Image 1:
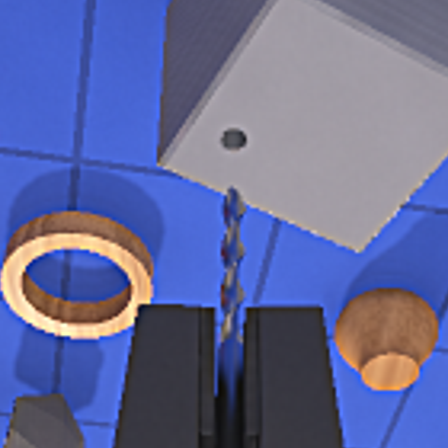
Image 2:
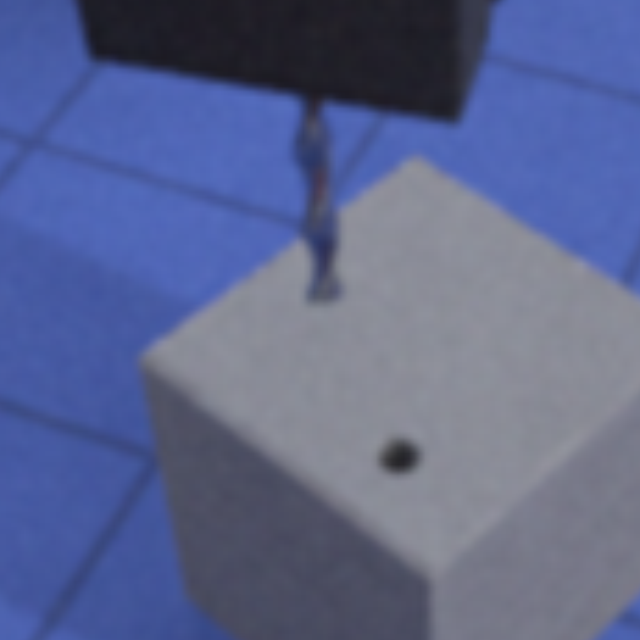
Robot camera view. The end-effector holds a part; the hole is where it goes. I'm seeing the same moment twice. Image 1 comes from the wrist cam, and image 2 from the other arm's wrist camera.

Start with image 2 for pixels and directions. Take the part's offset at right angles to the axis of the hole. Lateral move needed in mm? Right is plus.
5 mm
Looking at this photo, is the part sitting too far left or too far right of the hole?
It's sitting too far left.
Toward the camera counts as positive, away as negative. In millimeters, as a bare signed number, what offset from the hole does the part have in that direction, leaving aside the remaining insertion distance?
-2
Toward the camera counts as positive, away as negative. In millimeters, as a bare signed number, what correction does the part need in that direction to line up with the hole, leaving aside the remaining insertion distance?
2
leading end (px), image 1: (234, 195)
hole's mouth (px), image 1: (233, 140)
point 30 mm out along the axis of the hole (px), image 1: (232, 290)
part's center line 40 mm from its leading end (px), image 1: (229, 436)
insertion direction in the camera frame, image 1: [-0.02, -0.79, 0.61]
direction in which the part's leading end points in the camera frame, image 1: [0.00, -0.79, 0.61]
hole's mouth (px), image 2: (398, 455)
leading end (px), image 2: (324, 296)
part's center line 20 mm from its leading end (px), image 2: (309, 100)
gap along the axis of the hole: 18 mm
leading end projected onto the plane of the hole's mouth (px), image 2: (334, 441)
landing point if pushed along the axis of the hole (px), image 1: (235, 108)
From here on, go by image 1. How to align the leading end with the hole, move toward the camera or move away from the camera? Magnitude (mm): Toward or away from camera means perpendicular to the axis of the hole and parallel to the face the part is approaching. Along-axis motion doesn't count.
away, 6 mm
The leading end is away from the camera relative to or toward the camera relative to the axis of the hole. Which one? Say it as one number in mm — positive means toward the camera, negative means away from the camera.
6
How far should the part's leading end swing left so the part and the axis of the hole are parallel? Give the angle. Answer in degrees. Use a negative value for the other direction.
0.7
